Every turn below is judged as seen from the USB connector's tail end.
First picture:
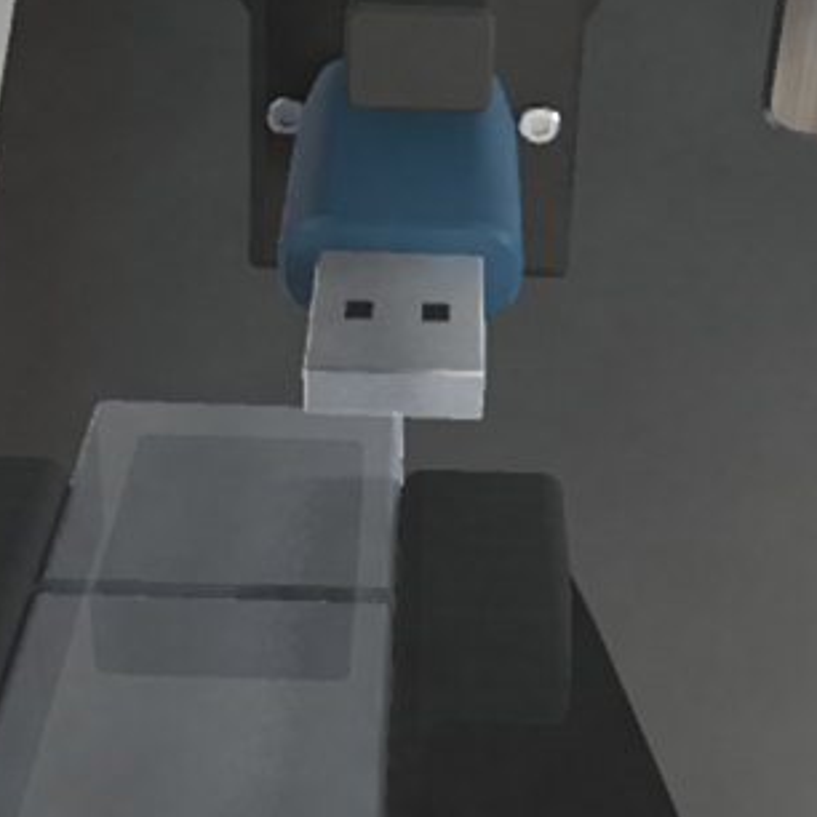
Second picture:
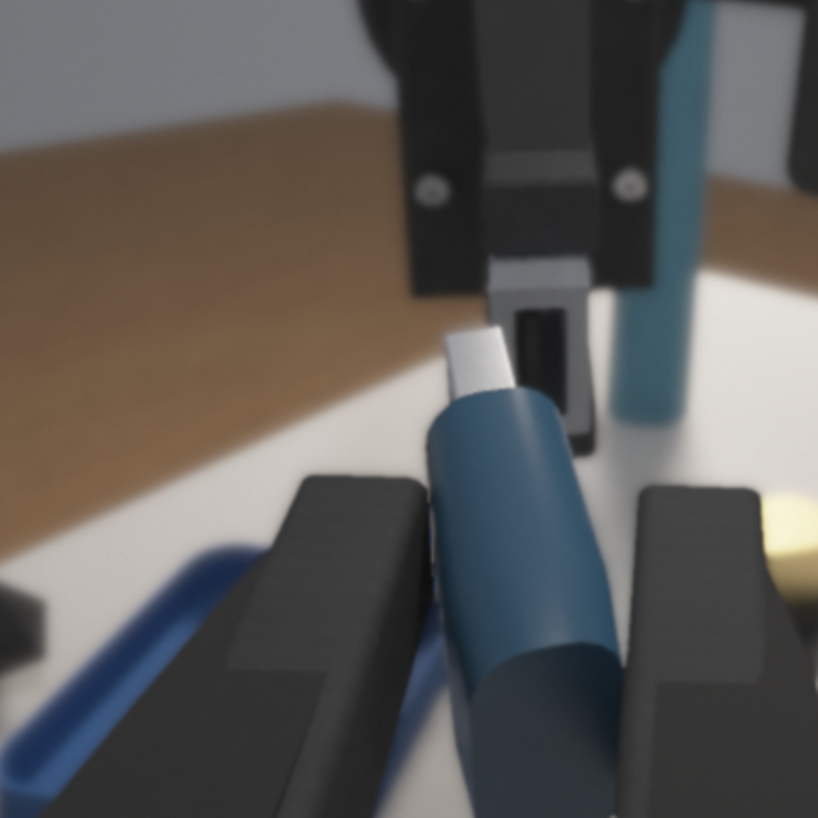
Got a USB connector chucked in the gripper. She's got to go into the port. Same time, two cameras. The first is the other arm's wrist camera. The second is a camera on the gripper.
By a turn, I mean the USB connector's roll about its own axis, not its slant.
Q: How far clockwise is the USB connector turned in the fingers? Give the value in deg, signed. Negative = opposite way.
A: 0
